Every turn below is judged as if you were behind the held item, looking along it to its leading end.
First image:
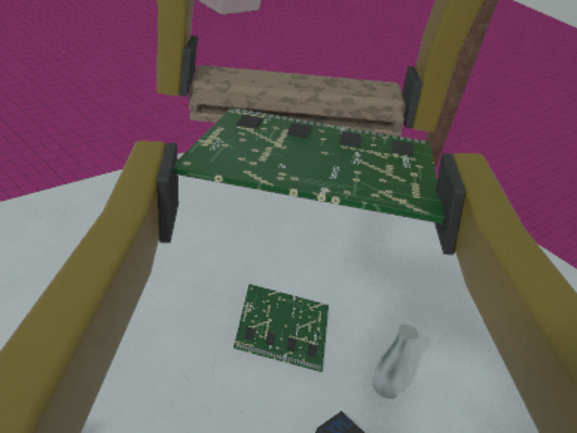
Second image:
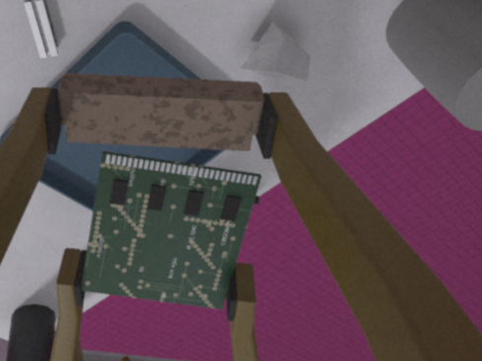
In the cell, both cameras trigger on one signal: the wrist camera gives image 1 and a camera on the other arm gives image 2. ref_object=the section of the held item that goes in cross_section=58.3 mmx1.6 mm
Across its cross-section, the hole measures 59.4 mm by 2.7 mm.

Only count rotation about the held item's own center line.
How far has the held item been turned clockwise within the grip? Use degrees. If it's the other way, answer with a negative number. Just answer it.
+6
